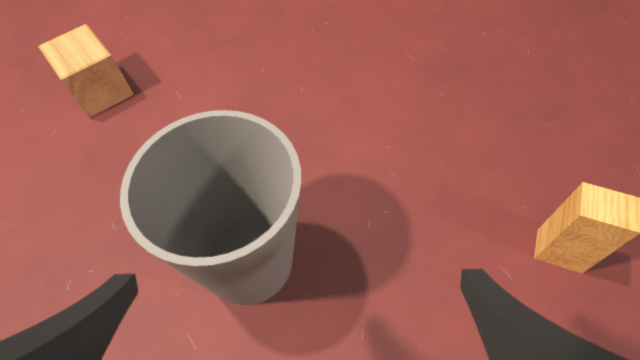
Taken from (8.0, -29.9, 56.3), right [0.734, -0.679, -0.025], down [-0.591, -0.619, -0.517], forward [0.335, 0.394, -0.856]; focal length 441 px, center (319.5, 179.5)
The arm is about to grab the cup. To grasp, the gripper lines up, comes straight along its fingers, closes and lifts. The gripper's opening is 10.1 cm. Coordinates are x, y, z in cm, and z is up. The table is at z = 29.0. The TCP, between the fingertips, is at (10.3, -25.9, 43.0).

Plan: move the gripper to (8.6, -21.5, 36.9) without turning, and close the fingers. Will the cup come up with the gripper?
No

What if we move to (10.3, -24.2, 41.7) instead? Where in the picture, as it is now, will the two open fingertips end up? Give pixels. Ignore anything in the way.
(125, 259) and (411, 255)

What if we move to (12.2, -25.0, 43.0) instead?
(171, 225) and (473, 220)
